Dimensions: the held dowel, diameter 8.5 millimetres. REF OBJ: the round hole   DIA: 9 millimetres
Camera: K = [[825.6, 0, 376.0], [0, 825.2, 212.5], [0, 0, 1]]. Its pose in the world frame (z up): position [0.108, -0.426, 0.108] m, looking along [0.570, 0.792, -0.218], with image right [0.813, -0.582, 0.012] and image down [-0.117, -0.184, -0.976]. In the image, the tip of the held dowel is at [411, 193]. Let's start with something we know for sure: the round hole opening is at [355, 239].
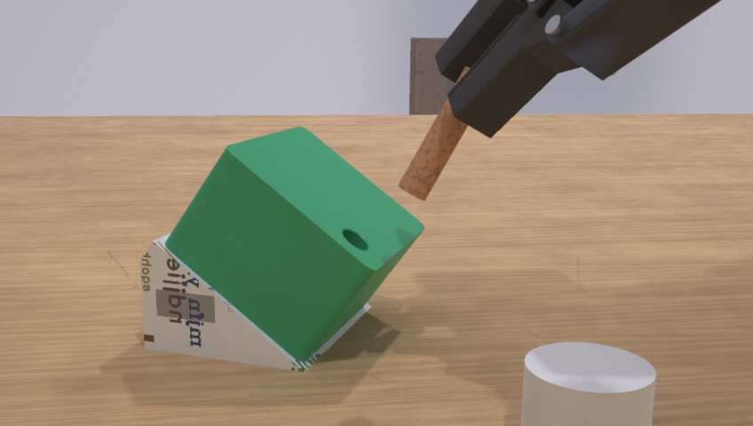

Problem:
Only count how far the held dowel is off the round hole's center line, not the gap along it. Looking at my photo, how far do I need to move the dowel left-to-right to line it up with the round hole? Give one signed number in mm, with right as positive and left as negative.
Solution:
-5 mm
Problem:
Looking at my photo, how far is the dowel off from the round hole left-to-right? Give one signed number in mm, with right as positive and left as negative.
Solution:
+5 mm
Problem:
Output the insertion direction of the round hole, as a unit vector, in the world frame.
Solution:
[-0.34, 0.47, -0.81]
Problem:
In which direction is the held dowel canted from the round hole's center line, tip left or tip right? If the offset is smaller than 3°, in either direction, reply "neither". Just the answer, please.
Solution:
right
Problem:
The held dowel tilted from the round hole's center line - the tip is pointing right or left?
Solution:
right
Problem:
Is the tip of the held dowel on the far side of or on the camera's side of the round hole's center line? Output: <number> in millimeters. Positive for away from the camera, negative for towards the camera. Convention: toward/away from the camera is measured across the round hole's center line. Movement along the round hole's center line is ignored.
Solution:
-7
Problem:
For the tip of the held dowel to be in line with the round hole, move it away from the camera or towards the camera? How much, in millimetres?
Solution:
7 mm away
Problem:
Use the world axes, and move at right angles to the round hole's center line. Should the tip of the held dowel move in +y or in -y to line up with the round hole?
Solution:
+y
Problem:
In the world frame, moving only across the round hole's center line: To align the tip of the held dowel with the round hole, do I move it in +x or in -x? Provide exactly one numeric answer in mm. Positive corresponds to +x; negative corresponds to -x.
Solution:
2
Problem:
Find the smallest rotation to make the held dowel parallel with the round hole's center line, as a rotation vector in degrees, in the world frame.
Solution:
[13, -2, -7]
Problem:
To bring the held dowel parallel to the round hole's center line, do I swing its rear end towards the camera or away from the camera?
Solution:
towards
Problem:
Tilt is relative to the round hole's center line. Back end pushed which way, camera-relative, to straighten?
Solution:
Toward the camera.
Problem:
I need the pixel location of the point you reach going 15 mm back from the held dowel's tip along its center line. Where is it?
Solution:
[438, 144]
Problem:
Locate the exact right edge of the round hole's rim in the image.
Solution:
[368, 248]
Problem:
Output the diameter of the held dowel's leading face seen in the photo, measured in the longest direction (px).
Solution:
31
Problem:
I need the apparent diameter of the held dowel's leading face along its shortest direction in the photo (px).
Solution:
3
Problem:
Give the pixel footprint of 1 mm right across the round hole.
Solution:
3.5
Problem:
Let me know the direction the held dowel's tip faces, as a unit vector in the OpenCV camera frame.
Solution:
[-0.49, 0.86, 0.13]
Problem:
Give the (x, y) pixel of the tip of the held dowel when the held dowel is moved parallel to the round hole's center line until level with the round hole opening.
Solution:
[362, 256]
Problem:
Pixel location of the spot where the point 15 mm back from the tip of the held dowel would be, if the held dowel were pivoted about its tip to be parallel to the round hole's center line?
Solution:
[443, 150]
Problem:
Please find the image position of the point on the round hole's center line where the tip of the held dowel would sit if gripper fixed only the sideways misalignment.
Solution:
[402, 177]
